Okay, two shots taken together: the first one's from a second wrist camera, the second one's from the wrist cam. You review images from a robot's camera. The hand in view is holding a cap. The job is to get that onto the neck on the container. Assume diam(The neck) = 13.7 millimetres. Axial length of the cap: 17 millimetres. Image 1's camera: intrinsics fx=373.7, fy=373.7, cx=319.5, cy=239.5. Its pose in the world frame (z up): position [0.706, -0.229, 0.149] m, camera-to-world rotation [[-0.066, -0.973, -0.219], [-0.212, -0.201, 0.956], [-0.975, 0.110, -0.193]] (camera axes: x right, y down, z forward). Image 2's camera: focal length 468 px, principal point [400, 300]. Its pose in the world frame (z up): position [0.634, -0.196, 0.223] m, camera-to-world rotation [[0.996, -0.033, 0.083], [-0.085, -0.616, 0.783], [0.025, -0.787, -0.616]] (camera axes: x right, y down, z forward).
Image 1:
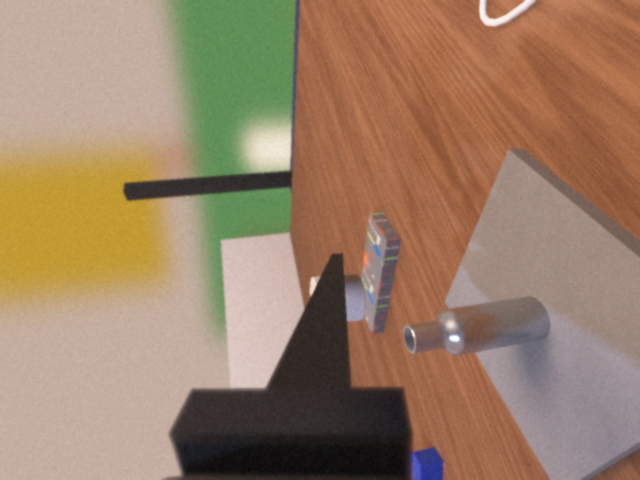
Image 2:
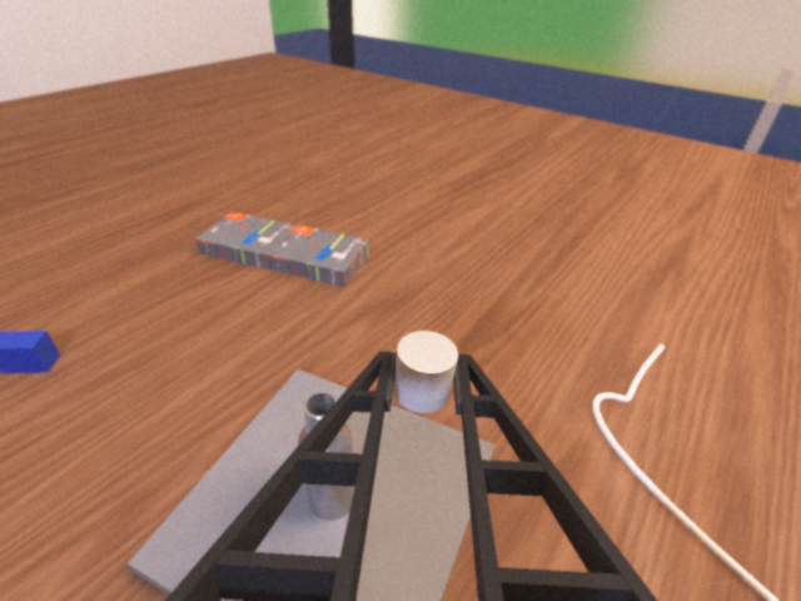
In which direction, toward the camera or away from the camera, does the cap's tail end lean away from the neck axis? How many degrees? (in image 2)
away, 1 deg

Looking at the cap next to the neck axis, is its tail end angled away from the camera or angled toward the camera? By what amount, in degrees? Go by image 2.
away, 1 deg

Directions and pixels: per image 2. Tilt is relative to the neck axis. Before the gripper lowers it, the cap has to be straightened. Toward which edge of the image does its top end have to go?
Left

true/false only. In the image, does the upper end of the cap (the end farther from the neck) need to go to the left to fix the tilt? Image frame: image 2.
true

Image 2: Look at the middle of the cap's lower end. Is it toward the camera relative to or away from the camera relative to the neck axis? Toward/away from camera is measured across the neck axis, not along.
toward
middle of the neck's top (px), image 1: [409, 339]
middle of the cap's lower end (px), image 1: [358, 296]
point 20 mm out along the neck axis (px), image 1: [369, 346]
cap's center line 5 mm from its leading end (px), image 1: [346, 298]
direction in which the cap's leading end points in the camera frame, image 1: [0.98, -0.05, 0.19]
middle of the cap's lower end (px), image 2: [421, 391]
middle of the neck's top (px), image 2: [320, 403]
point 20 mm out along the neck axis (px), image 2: [316, 368]
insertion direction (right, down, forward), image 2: [-0.03, 0.79, 0.62]
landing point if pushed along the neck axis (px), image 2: [416, 450]
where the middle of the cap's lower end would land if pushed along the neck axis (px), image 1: [433, 286]
